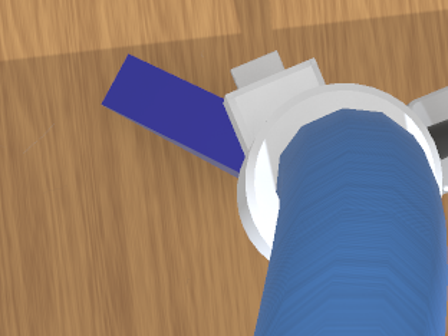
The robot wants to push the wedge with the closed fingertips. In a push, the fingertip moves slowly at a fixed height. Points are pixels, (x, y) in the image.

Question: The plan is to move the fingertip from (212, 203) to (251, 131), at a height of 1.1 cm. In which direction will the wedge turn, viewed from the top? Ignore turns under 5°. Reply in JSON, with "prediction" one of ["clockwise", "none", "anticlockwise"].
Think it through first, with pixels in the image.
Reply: In the image, it goes mostly up.
The center of mass is at (203, 124).
The push's line passes right of the center of mass.
Pushing up, right of the center of mass, turns it counterclockwise.
Answer: {"prediction": "anticlockwise"}
